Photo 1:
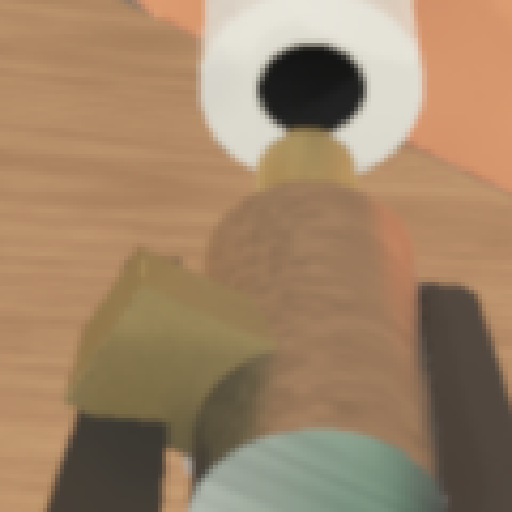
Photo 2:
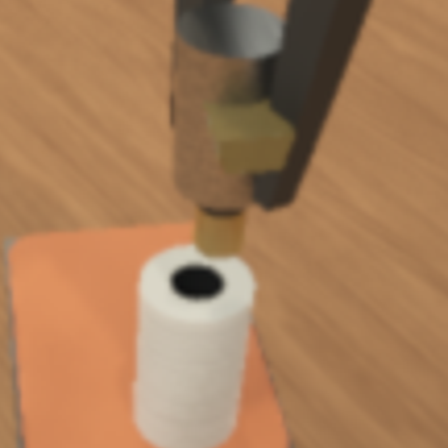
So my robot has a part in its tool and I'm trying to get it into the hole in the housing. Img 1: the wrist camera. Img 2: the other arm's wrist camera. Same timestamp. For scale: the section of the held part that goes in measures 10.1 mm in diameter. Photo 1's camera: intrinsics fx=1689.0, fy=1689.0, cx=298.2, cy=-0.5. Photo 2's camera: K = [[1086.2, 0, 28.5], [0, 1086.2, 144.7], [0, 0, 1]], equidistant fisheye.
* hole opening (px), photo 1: [311, 89]
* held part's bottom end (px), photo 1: [306, 169]
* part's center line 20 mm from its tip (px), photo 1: [310, 293]
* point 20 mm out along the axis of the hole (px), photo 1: [316, 203]
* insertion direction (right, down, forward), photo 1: [-0.02, -0.48, 0.88]
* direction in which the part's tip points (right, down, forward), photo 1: [-0.01, -0.47, 0.88]
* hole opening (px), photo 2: [197, 282]
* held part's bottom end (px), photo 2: [218, 244]
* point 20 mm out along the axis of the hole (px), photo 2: [203, 203]
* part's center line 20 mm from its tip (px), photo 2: [224, 162]
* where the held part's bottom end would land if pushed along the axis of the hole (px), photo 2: [215, 275]
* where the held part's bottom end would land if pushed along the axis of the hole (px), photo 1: [305, 124]
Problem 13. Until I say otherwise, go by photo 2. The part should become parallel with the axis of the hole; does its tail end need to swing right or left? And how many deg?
0°
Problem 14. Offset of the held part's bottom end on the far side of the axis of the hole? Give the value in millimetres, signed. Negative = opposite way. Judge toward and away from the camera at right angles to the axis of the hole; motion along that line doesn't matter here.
2.6
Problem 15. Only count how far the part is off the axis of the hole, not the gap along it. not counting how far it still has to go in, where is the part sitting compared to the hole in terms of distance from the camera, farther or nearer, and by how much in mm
farther, 2.6 mm
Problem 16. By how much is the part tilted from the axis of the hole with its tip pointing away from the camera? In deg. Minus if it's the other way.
1
